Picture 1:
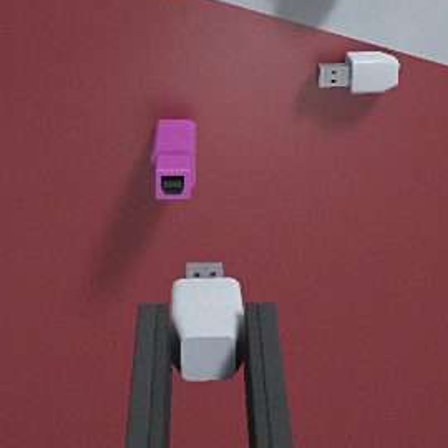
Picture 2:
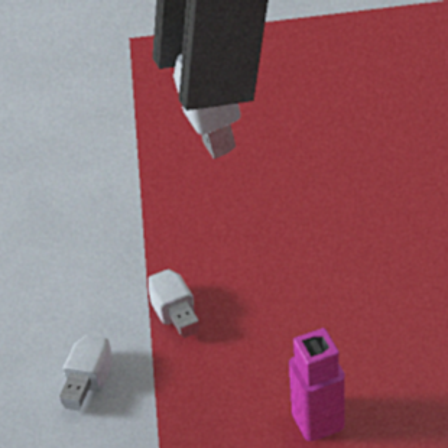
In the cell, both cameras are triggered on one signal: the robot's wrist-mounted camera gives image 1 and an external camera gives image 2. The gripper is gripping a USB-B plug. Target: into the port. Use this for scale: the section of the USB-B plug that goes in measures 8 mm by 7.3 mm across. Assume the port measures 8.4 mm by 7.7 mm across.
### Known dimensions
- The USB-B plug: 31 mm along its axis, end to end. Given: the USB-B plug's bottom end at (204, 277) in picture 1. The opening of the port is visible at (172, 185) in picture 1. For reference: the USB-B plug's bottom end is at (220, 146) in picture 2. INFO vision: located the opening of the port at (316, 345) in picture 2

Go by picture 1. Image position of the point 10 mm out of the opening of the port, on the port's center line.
(171, 198)

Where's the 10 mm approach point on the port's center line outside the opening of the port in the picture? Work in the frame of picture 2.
(315, 326)

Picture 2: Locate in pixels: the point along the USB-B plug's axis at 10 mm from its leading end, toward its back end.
(213, 119)

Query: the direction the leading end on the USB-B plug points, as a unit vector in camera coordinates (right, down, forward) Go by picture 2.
[0.17, 0.60, 0.78]

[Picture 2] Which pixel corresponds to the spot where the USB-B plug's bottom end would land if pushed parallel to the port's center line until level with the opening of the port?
(242, 346)

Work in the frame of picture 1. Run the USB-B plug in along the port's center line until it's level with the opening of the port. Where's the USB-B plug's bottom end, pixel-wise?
(201, 126)

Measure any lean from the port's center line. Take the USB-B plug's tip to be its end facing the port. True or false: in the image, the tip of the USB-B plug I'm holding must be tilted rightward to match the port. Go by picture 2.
False

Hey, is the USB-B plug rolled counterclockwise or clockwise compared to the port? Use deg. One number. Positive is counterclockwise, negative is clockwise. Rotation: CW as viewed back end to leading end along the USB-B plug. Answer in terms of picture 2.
+2

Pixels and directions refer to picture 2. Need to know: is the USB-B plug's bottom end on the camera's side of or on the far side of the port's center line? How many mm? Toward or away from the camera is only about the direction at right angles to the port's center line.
Far side, 1.6 mm

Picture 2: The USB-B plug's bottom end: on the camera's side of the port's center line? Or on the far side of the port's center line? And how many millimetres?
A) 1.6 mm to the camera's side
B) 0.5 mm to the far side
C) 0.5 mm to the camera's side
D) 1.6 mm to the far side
D

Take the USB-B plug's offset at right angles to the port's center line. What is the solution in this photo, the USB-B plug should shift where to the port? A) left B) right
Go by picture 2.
B

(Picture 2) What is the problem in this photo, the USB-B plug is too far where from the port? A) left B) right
A

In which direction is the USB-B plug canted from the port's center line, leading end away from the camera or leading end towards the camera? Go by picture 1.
Away

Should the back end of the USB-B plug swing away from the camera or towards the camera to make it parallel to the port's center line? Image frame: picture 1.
Away
